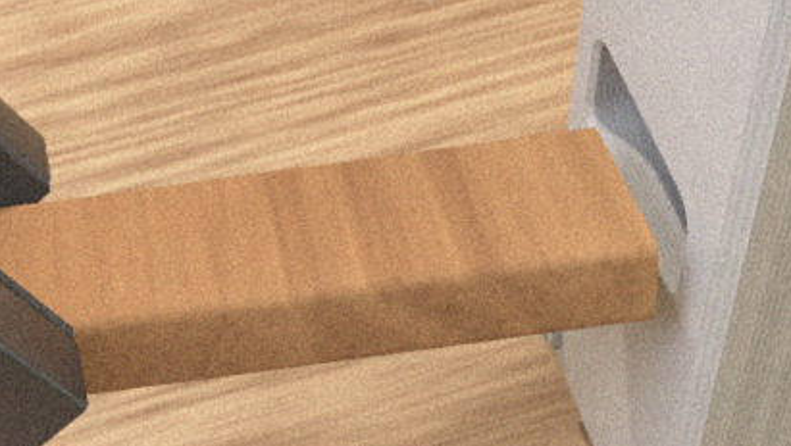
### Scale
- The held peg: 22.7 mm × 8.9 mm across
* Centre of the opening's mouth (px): [633, 164]
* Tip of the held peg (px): [622, 219]
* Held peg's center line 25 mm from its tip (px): [366, 254]
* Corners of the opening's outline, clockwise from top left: [597, 33], [688, 214], [671, 300], [585, 120]
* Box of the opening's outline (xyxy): [585, 33, 688, 300]
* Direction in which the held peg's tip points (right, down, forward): [0.99, -0.13, -0.02]
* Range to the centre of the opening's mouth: 18.5 cm
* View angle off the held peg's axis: 76°
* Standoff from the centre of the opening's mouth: 3 mm
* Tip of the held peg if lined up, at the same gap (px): [603, 169]
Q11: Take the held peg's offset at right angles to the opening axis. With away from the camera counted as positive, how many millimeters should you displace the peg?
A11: 3 mm
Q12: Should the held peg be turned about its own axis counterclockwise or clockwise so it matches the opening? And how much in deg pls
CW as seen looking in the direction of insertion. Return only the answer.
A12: 14° clockwise
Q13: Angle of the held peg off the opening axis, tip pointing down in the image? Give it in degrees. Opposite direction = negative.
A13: 3
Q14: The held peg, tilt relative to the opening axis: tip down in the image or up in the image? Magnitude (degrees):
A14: 3° down
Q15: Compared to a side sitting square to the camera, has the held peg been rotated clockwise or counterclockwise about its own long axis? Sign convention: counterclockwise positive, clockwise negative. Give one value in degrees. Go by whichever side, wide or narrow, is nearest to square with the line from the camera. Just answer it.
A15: -35
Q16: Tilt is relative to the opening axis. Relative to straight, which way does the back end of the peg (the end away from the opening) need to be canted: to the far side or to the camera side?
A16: Camera side
